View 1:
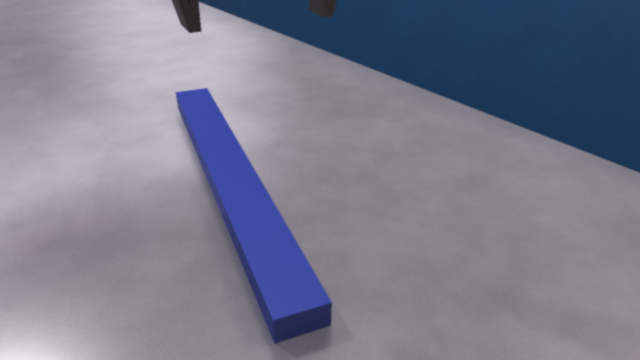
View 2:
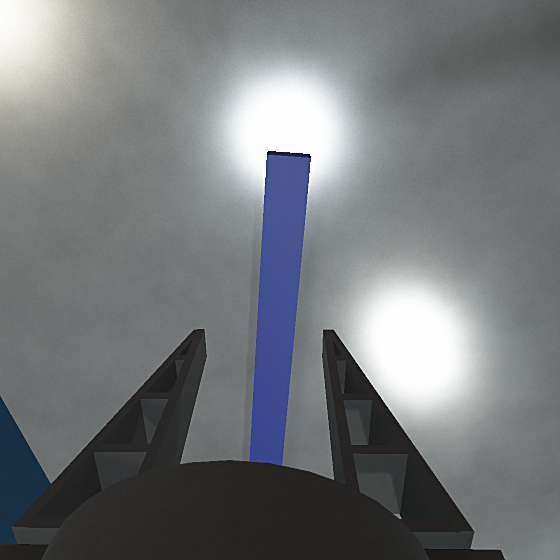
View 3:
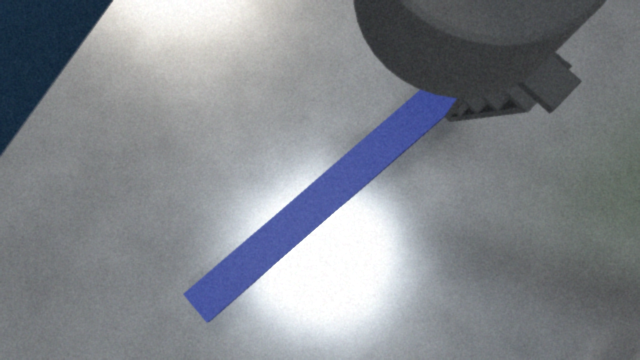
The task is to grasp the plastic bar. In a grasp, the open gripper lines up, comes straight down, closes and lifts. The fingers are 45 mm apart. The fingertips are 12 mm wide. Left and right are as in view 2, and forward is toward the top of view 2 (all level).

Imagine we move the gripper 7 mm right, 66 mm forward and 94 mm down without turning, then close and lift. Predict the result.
The fingers miss it, and close on air.

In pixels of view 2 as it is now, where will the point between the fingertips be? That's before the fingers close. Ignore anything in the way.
(285, 133)

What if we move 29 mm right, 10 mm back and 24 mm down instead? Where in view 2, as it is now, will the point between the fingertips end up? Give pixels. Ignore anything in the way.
(334, 334)

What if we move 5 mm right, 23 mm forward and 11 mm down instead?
(277, 276)

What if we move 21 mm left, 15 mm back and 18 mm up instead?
(205, 404)

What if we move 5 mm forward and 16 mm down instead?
(265, 313)
